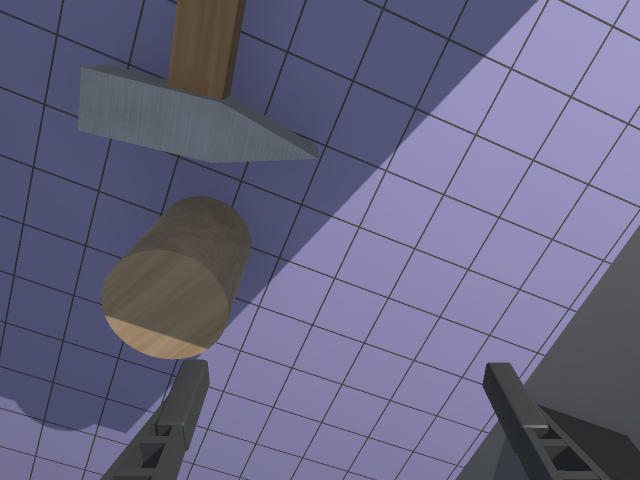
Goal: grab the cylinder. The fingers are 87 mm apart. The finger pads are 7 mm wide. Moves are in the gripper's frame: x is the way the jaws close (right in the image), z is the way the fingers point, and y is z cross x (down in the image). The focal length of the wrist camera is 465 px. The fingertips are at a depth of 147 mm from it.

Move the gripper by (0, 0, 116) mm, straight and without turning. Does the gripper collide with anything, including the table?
Yes.
